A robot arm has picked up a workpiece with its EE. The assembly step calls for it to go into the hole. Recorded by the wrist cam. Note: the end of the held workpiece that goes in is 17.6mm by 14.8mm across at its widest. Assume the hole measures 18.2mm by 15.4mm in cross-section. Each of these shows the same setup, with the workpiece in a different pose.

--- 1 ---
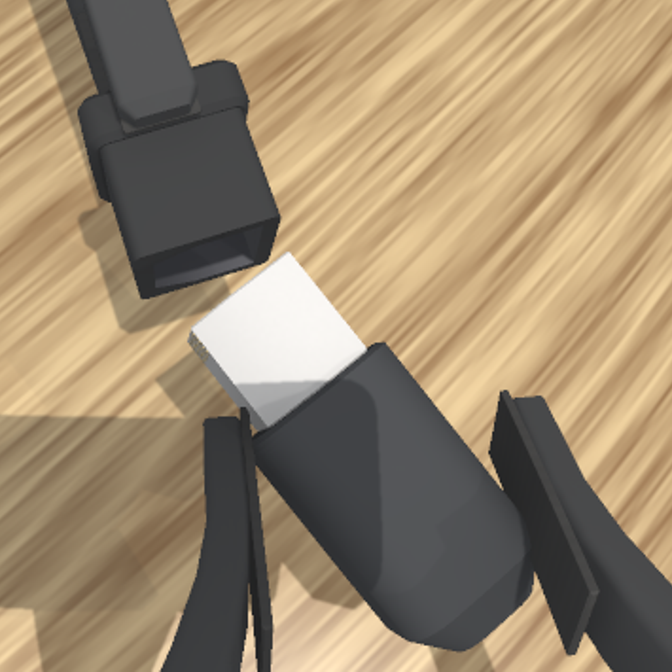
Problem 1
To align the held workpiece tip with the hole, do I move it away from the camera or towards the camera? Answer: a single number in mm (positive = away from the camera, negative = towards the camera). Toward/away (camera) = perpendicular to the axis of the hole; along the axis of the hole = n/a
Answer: 11
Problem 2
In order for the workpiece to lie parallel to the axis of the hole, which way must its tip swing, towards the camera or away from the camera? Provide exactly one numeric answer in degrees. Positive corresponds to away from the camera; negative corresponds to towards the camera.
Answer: 7
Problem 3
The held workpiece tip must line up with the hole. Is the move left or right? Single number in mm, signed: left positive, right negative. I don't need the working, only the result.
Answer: 2
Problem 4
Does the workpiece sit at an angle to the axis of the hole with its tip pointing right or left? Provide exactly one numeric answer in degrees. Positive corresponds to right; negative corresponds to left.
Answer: -20
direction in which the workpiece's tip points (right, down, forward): [-0.61, -0.76, 0.23]

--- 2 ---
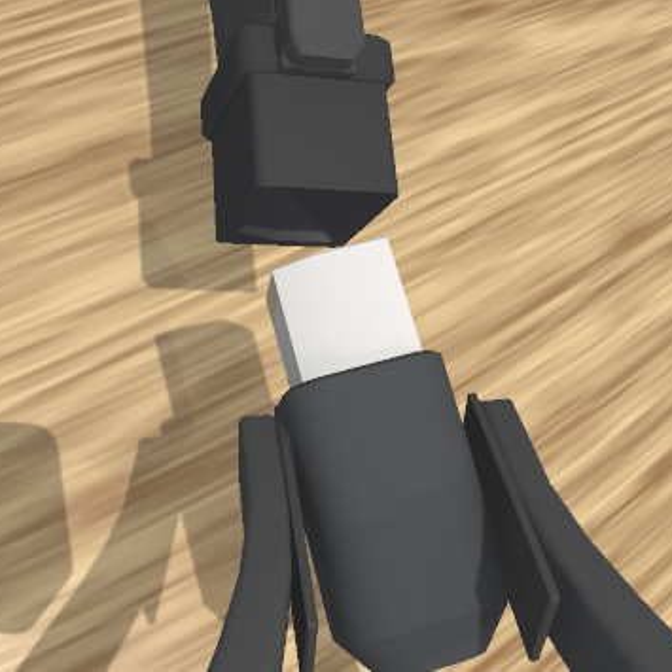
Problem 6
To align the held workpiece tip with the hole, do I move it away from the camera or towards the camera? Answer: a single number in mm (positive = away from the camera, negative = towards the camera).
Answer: 5
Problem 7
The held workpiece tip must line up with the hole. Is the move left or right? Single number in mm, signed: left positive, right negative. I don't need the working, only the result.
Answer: 2
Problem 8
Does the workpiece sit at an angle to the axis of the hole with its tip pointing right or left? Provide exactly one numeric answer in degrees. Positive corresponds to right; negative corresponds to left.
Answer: -12
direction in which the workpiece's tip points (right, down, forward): [-0.22, -0.88, 0.41]

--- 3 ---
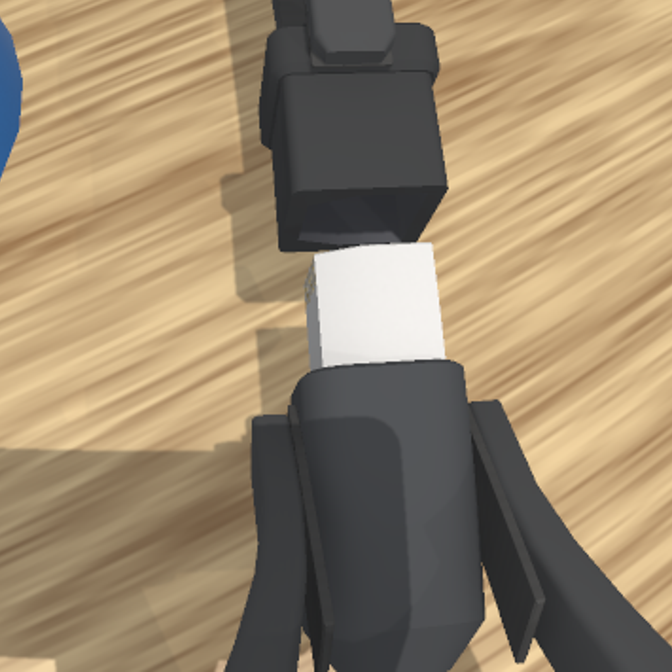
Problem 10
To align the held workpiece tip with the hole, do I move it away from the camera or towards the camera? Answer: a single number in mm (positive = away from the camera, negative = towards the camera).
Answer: 0
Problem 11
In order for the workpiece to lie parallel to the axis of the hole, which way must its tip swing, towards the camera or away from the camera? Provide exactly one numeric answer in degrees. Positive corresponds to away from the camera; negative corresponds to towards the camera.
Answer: 0
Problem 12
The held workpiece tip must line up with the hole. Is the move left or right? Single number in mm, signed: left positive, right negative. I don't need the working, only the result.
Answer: 0
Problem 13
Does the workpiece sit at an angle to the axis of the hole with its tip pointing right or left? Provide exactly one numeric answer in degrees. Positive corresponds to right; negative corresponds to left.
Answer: 0
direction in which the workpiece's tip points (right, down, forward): [-0.03, -0.91, 0.42]

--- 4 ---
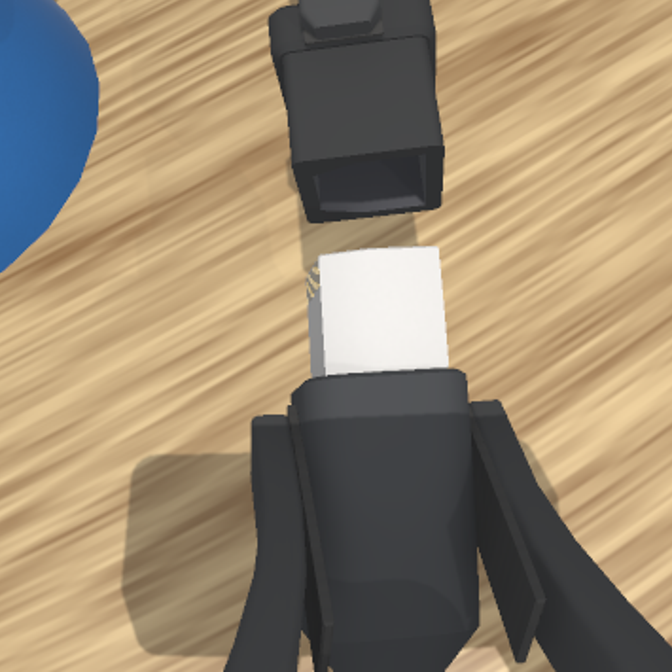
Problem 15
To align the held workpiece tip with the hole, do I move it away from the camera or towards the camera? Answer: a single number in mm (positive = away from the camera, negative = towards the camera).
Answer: 4
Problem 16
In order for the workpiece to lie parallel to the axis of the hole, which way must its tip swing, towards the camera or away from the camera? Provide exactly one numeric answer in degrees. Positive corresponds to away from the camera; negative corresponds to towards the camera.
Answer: 5
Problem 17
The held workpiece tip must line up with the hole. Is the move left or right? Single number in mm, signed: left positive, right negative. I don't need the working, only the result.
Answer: -2
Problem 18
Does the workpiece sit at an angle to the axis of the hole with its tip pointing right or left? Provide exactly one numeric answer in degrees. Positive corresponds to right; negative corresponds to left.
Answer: 1
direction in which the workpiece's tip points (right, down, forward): [-0.02, -0.94, 0.33]

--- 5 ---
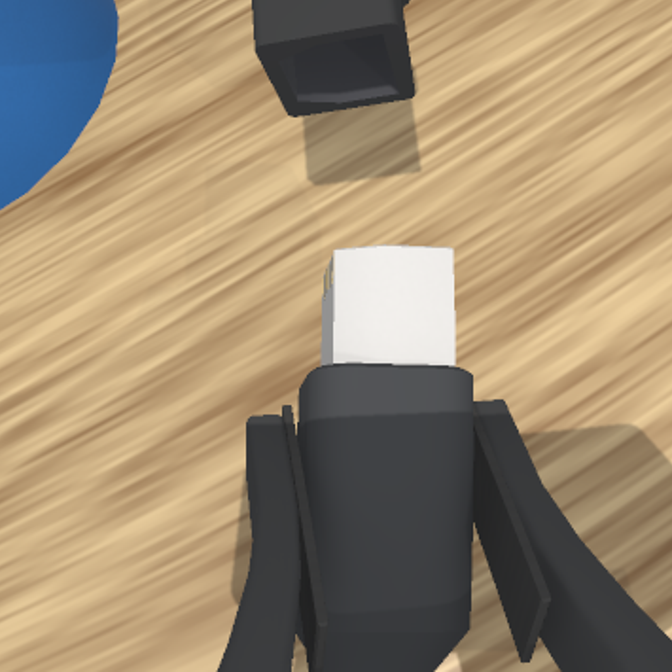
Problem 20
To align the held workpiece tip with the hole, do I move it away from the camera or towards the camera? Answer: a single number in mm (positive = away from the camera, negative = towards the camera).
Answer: 0
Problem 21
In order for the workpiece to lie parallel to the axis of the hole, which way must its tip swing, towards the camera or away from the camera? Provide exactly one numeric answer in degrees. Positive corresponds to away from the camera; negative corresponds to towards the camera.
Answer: 0
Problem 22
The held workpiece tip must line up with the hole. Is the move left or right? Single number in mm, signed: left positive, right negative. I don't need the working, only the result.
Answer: 3
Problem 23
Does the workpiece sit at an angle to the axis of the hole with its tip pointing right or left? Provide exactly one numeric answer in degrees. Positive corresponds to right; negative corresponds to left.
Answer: 5
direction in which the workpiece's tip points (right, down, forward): [0.07, -0.92, 0.39]

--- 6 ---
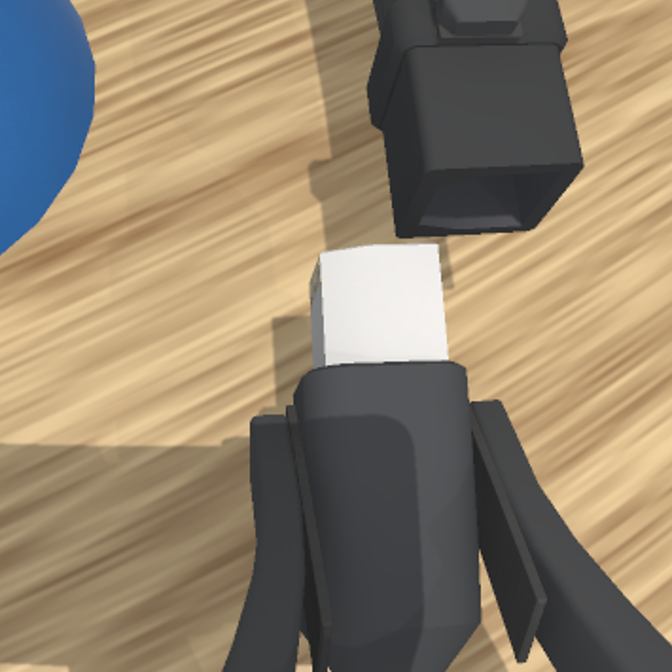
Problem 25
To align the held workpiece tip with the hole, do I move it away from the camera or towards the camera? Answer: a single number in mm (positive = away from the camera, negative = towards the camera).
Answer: -6
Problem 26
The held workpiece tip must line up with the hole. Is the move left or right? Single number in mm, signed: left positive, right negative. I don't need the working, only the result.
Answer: -16
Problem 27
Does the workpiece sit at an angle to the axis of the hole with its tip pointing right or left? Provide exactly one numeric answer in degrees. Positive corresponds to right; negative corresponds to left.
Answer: 1
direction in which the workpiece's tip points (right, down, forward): [0.00, -0.91, 0.42]
